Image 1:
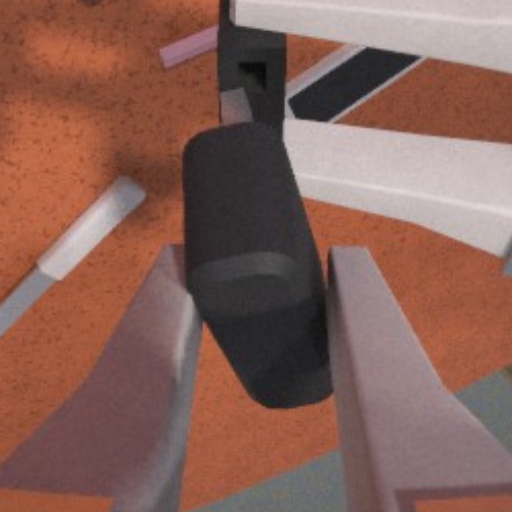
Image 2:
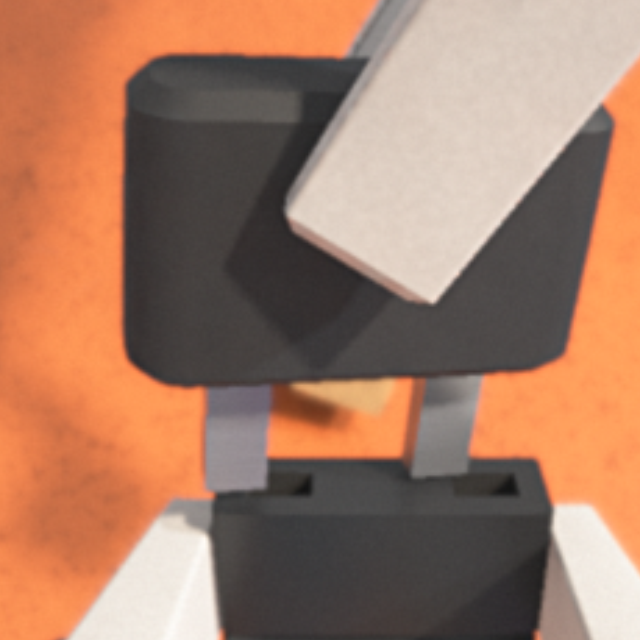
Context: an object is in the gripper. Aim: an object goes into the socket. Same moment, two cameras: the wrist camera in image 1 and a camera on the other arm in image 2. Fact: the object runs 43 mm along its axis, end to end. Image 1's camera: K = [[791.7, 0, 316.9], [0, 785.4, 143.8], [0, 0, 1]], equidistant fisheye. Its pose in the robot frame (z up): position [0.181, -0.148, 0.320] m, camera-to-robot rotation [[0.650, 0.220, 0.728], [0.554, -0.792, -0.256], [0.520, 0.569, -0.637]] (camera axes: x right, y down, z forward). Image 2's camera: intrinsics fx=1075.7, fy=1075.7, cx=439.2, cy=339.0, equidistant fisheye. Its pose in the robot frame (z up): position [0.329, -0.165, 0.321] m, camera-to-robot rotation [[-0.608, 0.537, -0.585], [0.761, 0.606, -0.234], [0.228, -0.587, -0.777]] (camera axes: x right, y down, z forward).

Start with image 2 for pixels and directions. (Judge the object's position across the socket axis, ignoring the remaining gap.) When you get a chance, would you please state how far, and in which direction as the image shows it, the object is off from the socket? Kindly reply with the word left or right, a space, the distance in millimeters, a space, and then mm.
left 5 mm
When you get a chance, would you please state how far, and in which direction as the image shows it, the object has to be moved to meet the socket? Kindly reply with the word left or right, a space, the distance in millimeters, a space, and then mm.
right 5 mm
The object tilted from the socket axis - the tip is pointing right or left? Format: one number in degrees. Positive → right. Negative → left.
-5
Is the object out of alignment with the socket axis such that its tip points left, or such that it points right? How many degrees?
left, 5 deg
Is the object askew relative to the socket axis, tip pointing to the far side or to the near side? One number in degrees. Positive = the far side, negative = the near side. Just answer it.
4
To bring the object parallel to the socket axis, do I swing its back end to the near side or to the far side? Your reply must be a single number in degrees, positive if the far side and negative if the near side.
4
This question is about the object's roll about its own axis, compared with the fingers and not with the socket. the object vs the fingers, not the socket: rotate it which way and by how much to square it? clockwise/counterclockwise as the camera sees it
clockwise, 14°
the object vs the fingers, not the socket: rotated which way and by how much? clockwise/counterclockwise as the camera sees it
counterclockwise, 14°
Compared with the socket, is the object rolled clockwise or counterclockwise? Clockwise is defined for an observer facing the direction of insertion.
counterclockwise
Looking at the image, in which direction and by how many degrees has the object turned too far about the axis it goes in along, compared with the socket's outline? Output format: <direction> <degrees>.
counterclockwise 13
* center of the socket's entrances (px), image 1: (251, 121)
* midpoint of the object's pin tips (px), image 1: (251, 144)
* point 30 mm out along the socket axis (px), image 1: (252, 264)
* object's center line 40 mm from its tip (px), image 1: (271, 332)
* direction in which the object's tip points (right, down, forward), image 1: [-0.13, -0.71, 0.70]
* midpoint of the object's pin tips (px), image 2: (334, 475)
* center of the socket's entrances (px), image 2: (382, 484)
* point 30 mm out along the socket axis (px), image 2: (391, 216)
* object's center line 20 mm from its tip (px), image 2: (352, 309)
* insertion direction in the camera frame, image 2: [-0.05, 0.90, 0.43]
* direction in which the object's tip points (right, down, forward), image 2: [-0.14, 0.87, 0.48]
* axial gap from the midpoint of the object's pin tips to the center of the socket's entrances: 1 mm
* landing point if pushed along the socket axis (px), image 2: (334, 483)
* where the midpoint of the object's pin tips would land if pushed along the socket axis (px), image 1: (251, 139)
